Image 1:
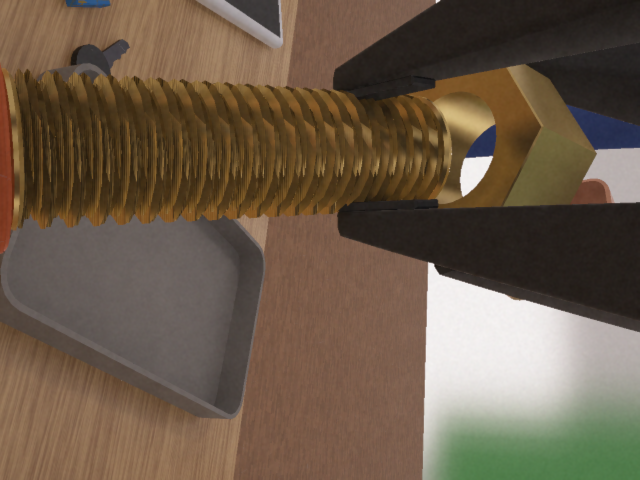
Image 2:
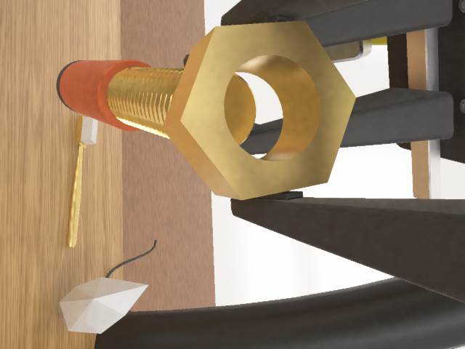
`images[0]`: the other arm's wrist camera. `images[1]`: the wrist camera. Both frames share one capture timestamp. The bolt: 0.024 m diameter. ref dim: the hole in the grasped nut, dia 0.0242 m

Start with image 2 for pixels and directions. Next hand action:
Tilt the grasped nut's tail end 9 deg down in the image and 12 deg farther from the camera, pivoting on its leading end. Move the grasped nut 1.9 mm closer to the camera. Then guide it straight on.
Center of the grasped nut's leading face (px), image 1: (447,147)
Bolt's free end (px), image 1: (415,153)
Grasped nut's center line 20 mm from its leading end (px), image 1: (502,170)
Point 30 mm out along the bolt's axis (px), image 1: (515,153)
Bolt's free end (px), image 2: (223,112)
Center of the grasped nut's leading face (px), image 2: (242,117)
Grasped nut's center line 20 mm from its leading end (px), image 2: (273,108)
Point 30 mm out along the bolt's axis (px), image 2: (287,124)
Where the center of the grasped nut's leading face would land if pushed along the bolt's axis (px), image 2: (228,114)
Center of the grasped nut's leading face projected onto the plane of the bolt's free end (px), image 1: (420,147)
